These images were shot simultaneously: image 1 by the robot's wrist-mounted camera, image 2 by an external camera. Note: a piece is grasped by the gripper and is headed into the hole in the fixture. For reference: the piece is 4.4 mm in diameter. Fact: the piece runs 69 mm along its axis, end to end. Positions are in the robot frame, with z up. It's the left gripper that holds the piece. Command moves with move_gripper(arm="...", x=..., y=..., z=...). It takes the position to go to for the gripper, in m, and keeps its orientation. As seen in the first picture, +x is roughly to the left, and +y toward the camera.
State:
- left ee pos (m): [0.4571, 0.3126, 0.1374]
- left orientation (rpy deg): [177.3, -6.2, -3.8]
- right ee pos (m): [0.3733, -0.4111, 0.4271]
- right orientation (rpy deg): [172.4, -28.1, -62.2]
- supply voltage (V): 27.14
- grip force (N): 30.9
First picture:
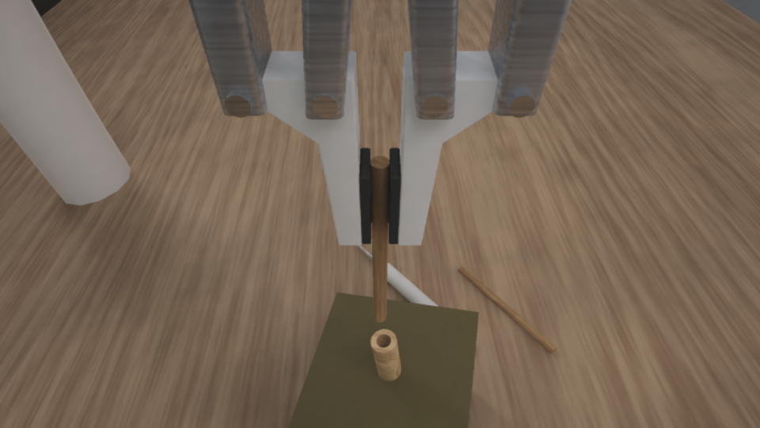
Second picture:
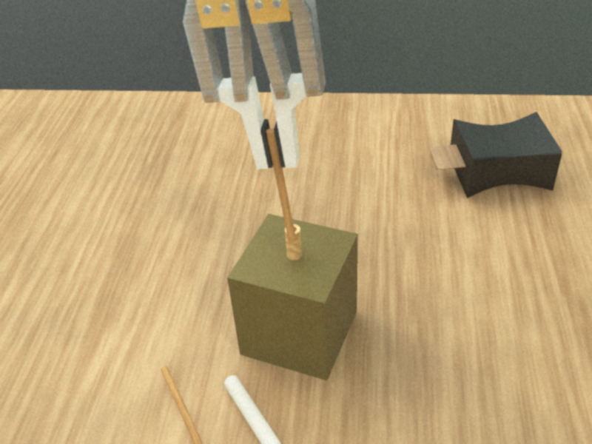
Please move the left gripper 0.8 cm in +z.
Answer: move_gripper(arm="left", x=0.4571, y=0.3126, z=0.1454)

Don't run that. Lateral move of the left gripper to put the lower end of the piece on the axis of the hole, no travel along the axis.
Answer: move_gripper(arm="left", x=0.4565, y=0.3215, z=0.1374)

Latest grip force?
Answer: 30.9 N
